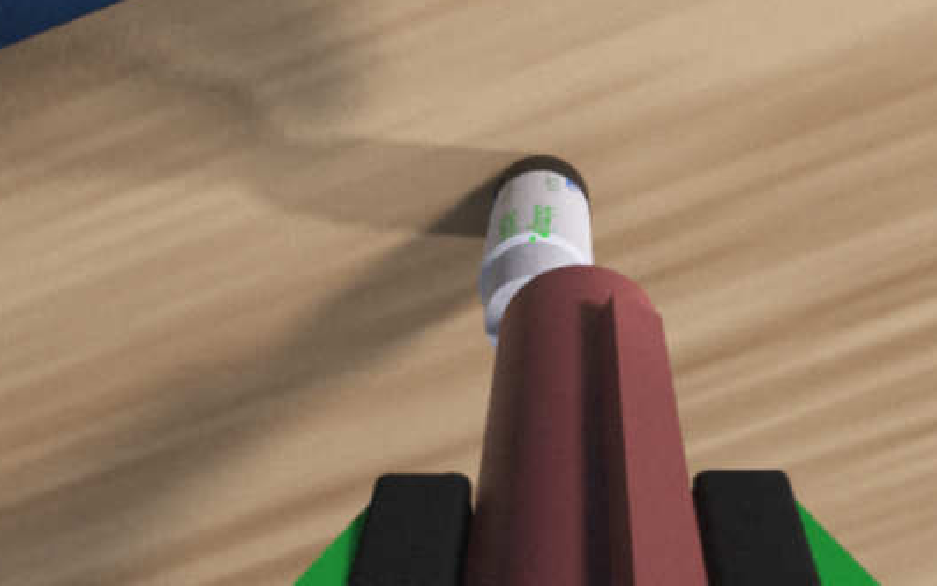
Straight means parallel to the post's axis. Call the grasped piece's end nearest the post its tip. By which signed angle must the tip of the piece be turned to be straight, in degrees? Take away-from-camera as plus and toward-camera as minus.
+2°
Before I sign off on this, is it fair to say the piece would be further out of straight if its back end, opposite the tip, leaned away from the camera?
Yes
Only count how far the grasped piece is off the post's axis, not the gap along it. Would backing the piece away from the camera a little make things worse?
No
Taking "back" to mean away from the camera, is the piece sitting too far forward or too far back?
too far forward
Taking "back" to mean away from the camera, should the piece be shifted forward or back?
back
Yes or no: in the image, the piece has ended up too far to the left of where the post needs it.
No
